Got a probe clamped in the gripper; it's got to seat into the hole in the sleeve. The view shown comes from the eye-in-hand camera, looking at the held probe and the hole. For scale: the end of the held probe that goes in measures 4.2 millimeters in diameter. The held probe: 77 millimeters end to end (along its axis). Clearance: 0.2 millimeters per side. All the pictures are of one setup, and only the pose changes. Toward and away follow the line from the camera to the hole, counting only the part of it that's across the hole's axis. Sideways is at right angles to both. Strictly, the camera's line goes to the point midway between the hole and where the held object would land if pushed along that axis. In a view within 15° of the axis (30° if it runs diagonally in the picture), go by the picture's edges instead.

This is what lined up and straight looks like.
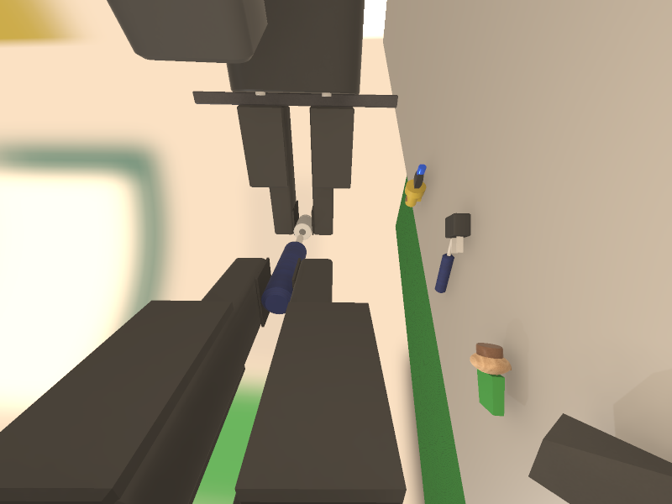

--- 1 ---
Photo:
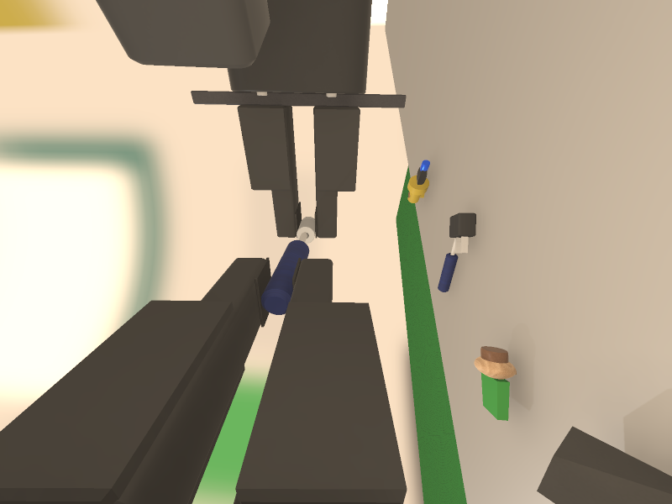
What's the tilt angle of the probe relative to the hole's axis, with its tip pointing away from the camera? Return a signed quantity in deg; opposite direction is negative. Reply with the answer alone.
-1
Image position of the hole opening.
[305, 235]
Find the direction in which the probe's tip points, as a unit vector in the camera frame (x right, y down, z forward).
[0.04, -0.44, 0.90]

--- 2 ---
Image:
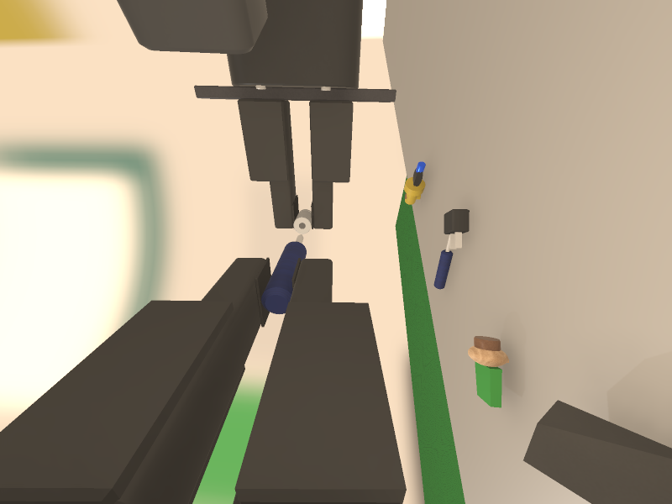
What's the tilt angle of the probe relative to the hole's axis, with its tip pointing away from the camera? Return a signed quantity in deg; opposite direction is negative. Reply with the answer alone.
0
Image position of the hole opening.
[302, 225]
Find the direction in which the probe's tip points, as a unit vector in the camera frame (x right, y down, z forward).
[0.00, -0.42, 0.91]

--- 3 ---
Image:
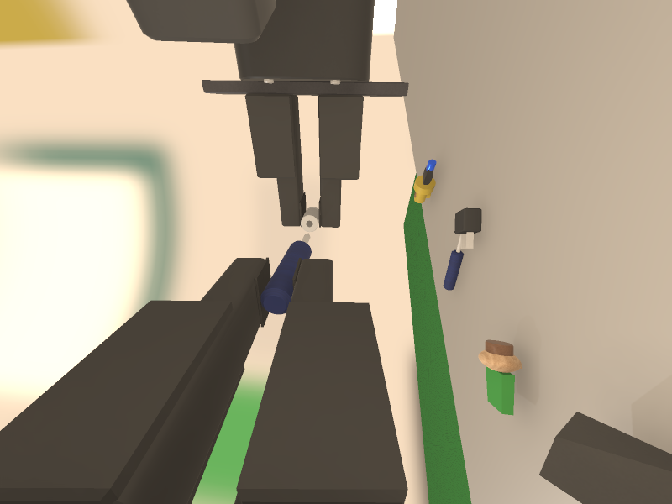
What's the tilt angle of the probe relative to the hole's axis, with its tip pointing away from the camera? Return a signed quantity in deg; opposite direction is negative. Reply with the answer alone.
-1
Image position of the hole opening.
[309, 223]
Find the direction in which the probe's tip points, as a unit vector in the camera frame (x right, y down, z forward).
[0.07, -0.43, 0.90]

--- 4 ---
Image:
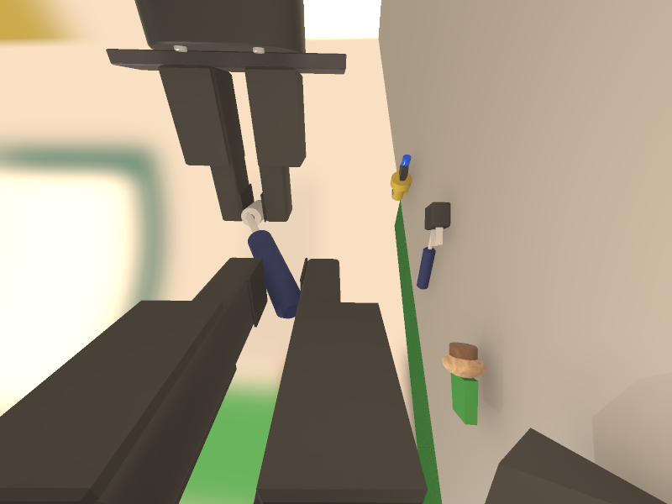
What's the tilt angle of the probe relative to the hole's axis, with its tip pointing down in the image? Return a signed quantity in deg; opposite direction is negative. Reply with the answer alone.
-18
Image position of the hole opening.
[250, 217]
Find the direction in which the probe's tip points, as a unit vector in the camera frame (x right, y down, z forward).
[-0.47, -0.63, 0.62]

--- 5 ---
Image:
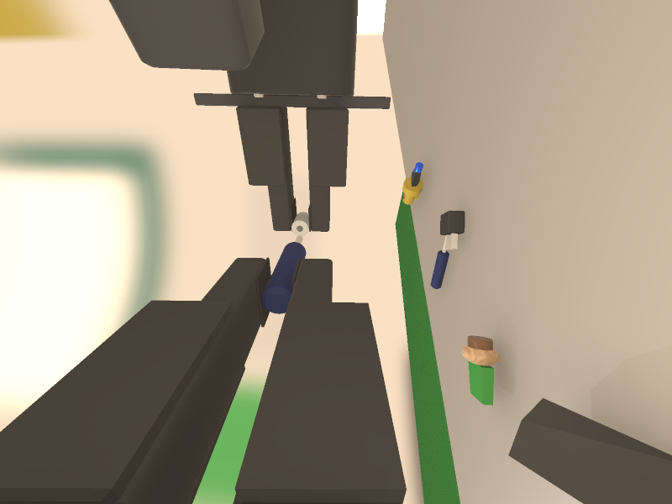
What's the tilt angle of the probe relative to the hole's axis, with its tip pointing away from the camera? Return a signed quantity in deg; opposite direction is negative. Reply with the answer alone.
1
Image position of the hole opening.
[299, 228]
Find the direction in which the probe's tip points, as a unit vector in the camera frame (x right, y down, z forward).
[-0.01, -0.40, 0.92]

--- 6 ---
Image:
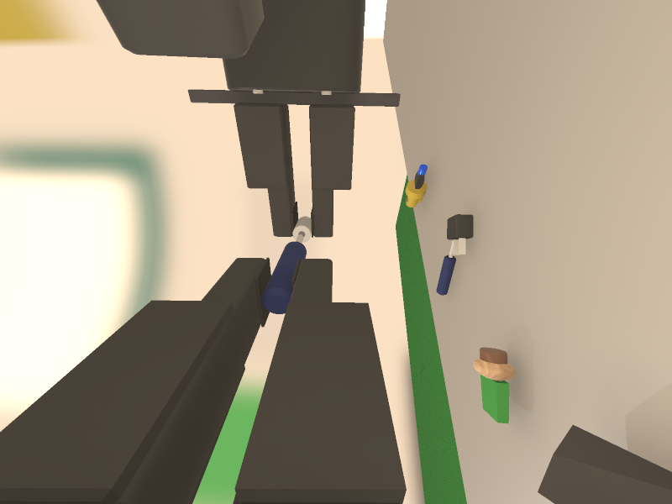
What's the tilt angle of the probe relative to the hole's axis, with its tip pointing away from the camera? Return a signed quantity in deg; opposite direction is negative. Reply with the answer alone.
0
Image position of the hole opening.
[301, 234]
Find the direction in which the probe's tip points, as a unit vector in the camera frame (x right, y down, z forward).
[0.00, -0.42, 0.91]

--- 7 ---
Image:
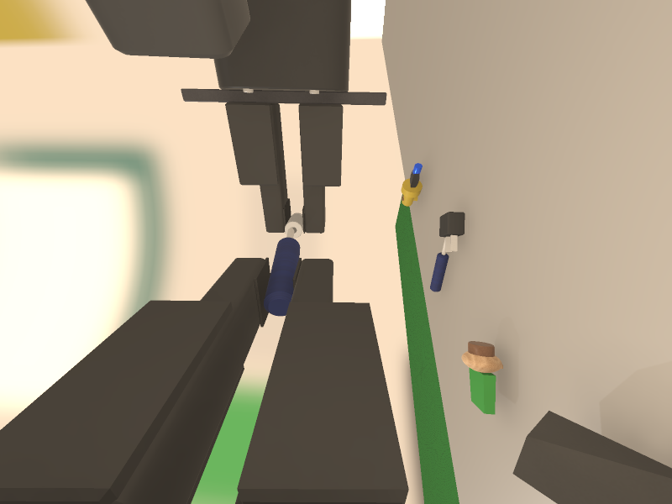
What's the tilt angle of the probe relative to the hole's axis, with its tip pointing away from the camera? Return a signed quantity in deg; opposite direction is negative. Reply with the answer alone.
-2
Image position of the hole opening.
[293, 230]
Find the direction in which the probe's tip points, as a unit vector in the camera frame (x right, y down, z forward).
[-0.10, -0.49, 0.86]
